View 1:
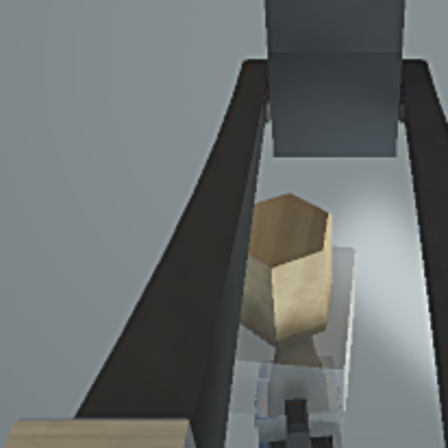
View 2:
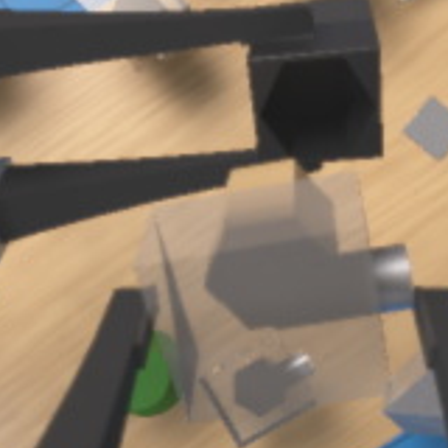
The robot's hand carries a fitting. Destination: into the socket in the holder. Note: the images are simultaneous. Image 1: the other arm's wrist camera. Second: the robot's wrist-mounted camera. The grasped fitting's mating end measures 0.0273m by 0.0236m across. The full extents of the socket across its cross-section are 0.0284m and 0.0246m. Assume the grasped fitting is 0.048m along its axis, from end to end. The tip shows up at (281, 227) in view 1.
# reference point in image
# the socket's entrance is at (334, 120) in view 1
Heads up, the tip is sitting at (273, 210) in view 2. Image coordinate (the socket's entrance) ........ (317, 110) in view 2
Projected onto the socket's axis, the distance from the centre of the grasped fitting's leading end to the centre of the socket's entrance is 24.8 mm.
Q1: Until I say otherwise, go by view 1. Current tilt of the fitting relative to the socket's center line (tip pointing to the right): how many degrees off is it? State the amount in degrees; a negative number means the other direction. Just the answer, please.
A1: -0.2
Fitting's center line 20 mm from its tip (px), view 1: (284, 282)
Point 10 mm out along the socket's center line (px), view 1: (334, 153)
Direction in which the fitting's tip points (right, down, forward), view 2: [0.01, -0.56, 0.83]
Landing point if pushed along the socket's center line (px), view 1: (277, 146)
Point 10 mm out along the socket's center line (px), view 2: (317, 125)
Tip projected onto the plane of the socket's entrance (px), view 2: (277, 165)
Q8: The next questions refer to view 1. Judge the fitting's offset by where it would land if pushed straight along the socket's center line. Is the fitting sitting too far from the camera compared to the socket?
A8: No
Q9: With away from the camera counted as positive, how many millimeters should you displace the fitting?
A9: 10.2 mm
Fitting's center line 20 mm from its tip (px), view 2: (272, 254)
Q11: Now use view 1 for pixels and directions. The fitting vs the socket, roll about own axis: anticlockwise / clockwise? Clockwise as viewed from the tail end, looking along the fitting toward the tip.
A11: Anticlockwise
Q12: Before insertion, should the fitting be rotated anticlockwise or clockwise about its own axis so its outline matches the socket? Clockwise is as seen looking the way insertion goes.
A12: Clockwise
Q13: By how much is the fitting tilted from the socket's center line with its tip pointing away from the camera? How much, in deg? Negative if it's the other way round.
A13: -1.7
